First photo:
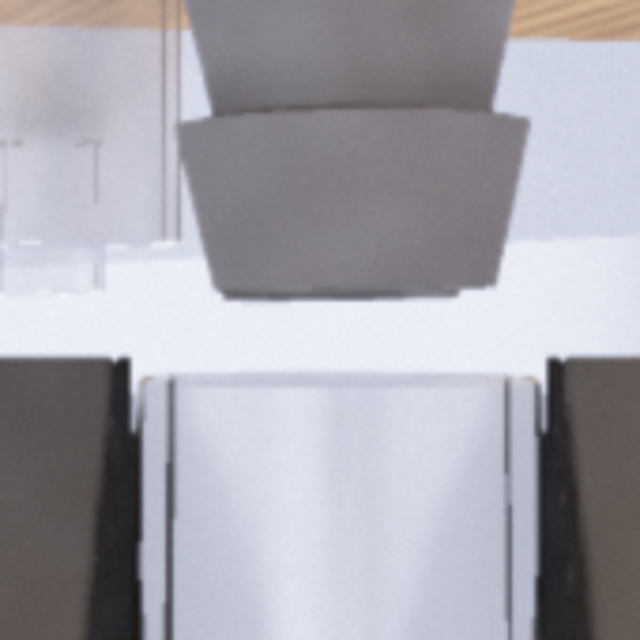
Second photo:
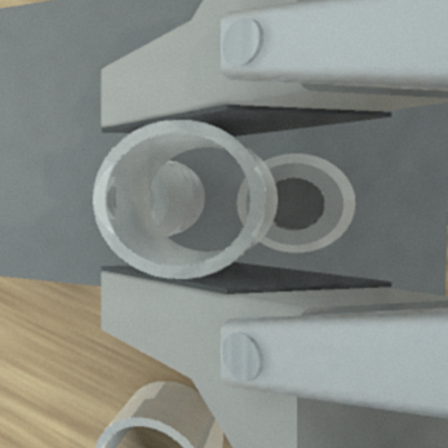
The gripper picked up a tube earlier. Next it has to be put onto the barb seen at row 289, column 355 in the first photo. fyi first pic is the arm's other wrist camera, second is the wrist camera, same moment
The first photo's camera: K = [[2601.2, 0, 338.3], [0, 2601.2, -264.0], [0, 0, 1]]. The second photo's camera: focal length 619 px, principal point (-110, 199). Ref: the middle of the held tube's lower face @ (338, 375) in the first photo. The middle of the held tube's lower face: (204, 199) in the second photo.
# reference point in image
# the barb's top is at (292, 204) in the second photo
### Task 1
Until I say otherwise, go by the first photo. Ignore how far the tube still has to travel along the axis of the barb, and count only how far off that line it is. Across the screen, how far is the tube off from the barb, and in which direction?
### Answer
1 mm to the left

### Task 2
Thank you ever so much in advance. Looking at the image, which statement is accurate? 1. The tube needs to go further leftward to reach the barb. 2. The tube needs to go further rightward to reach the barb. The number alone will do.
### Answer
2

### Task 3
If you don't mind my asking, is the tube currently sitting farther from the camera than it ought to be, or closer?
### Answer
farther

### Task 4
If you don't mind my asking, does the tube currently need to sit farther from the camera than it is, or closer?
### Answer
closer
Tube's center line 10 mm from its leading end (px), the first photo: (338, 597)
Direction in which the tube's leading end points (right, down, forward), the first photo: [0.00, -0.98, 0.21]
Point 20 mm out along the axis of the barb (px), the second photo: (290, 207)
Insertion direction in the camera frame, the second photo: [0.56, -0.01, 0.83]
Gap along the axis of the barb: 0.004 m
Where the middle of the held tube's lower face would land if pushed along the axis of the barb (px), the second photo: (207, 198)
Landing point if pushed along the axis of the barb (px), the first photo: (337, 295)
